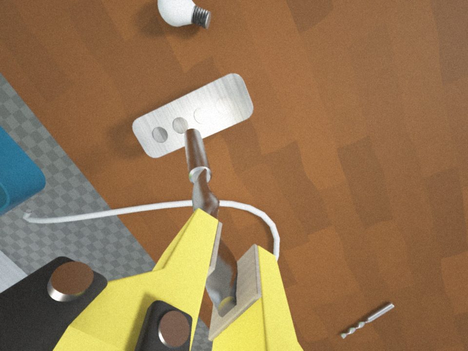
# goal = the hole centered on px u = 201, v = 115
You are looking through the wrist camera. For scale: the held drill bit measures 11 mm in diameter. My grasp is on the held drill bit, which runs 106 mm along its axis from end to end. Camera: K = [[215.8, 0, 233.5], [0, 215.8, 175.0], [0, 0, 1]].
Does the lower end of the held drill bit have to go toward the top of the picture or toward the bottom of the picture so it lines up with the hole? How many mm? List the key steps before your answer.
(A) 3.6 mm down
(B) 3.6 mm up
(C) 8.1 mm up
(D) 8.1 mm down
Leading end at (192, 135), hole at (201, 115)
Gap along the axis ≈ 38.7 mm
Pushed straight in, it lands at (203, 126)
Its miss has a component of 10.4 px toward the bottom of the picture
Scale that way ≈ 1.28 px/mm
Offset = 10.4 / 1.28 = 8.1 mm
Final answer: C

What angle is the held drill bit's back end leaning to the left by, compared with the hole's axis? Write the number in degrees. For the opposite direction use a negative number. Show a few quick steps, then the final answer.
Leading end at (192, 135)
50 mm back along its center line: (201, 180)
If it were straight, that would be at (166, 158)
The difference has a component of 31.2 px to the right
At about 2.23 px/mm, that's 31.2 / 2.23 = 14.0 mm
Its back end leans asin(14.0 / 50) = 16° that way, so its leading end points to the left
Final answer: -16

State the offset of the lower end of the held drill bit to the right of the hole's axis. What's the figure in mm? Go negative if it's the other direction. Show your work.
Leading end at (192, 135), hole at (201, 115)
Gap along the axis ≈ 38.7 mm
Pushed straight in, it lands at (203, 126)
Its miss has a component of 0.7 px to the right
Scale that way ≈ 1.24 px/mm
Offset = 0.7 / 1.24 = 0.6 mm
Final answer: 0.6

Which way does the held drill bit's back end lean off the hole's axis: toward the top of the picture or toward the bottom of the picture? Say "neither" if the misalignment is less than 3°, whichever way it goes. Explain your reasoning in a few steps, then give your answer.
Leading end at (192, 135)
50 mm back along its center line: (201, 180)
If it were straight, that would be at (166, 158)
The difference has a component of 24.6 px toward the bottom of the picture
At about 2.13 px/mm, that's 24.6 / 2.13 = 11.5 mm
Its back end leans asin(11.5 / 50) = 13° that way, so its leading end points toward the top of the picture
Final answer: Down
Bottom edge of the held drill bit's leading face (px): (192, 141)
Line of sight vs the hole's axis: 12°
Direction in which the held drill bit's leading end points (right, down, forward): [-0.24, -0.56, 0.79]
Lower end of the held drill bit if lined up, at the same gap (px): (190, 122)
